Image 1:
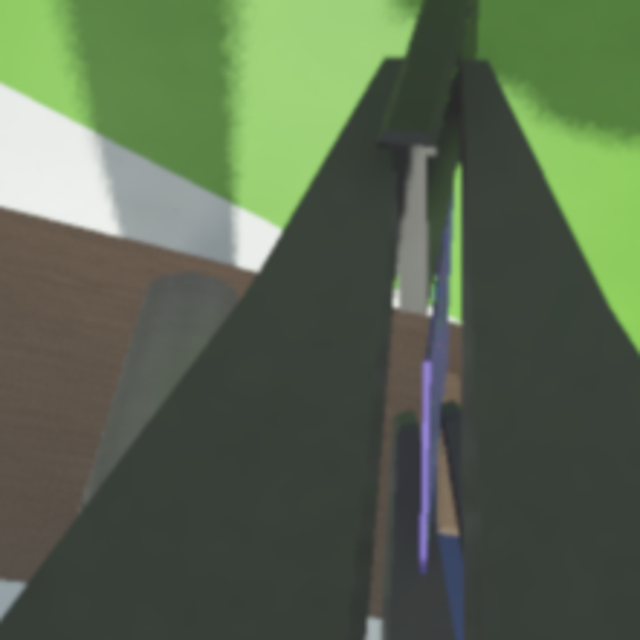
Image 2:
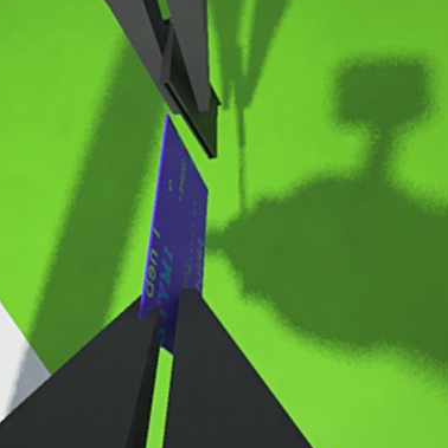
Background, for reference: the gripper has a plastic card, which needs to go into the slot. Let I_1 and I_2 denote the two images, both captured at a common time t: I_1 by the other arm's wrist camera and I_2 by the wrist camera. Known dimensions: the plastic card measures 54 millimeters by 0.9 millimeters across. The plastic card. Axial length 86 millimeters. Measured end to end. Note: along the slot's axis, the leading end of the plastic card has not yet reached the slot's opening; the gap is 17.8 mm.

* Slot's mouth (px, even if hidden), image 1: (443, 174)
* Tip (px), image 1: (443, 236)
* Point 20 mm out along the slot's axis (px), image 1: (443, 243)
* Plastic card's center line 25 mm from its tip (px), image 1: (440, 315)
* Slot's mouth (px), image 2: (191, 124)
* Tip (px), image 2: (189, 155)
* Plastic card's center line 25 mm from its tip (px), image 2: (185, 202)
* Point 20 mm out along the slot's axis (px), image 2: (189, 159)
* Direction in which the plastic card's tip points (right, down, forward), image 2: [0.05, -0.83, 0.55]
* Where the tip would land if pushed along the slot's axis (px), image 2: (191, 124)
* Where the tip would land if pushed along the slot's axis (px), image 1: (443, 174)
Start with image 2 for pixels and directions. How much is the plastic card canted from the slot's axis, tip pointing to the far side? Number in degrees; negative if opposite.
3
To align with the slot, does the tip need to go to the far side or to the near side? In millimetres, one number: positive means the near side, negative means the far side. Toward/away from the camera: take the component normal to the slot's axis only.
-0.1
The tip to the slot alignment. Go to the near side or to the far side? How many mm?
0.1 mm to the far side
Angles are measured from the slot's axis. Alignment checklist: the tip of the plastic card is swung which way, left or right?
right
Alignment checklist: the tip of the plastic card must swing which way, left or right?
left
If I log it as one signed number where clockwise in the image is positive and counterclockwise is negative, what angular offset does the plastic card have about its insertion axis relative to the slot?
4°
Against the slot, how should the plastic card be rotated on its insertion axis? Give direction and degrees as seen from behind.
Anticlockwise 4°
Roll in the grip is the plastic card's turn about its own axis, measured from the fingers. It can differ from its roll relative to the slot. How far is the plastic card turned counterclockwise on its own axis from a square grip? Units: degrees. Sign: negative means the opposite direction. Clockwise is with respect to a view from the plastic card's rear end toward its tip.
19
